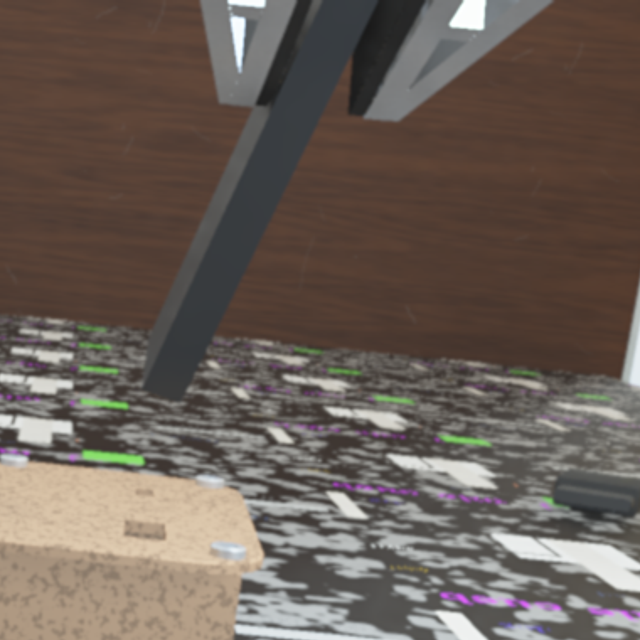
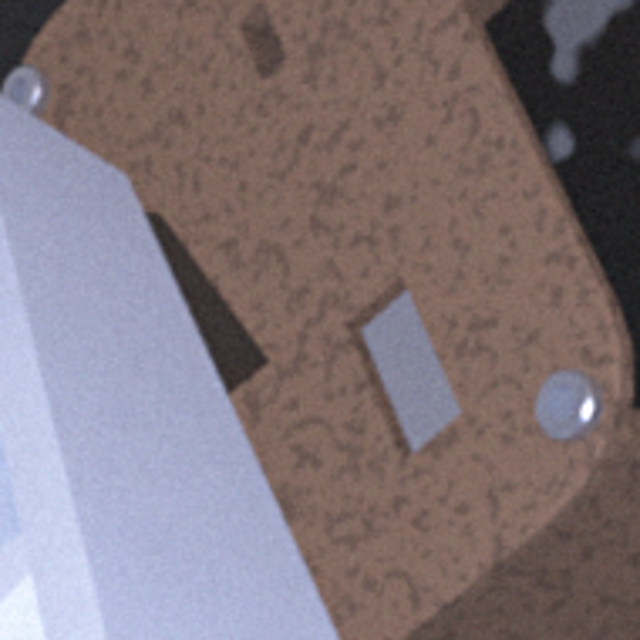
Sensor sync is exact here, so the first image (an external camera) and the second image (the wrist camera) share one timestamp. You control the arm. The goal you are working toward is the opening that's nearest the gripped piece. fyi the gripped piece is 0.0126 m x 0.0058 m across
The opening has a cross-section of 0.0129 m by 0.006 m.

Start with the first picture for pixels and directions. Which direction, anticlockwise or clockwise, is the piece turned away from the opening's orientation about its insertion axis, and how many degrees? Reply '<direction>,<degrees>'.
anticlockwise,3
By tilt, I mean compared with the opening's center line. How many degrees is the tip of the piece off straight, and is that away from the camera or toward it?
29°, away from the camera
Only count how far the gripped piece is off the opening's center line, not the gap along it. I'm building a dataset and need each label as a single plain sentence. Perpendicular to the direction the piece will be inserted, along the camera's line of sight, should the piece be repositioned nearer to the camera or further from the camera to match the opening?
It should be repositioned further from the camera.
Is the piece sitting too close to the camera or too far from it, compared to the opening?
Too close
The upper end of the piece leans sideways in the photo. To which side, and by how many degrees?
Right, 16°
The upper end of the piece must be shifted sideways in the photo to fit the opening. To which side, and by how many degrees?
Left, 16°
